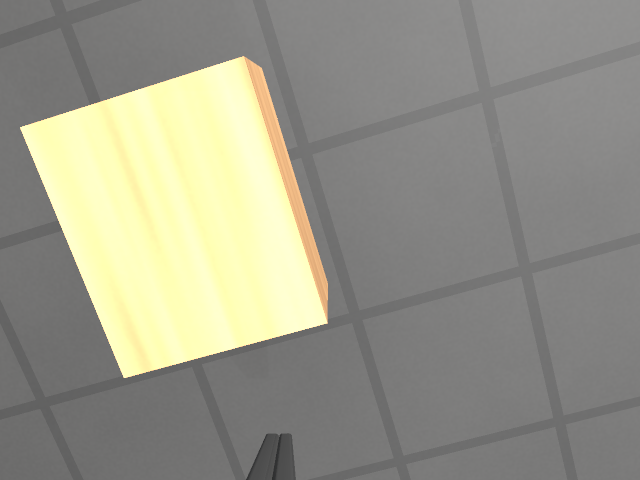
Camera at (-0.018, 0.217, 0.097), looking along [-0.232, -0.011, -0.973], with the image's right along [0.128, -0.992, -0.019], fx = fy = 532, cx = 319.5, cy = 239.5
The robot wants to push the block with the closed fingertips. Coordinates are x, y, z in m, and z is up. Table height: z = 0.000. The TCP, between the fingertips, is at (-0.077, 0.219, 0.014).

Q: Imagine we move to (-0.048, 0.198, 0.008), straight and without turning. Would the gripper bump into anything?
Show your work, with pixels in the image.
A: Path of the gripper's tip: (280, 452) to (419, 304)
Height above the table: 0.014 m to 0.008 m
Nothing is in the way.
Answer: No

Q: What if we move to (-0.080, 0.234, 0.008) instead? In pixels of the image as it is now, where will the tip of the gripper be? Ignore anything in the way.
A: (202, 436)

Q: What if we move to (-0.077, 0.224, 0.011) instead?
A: (251, 440)

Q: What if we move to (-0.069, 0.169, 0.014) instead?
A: (566, 449)
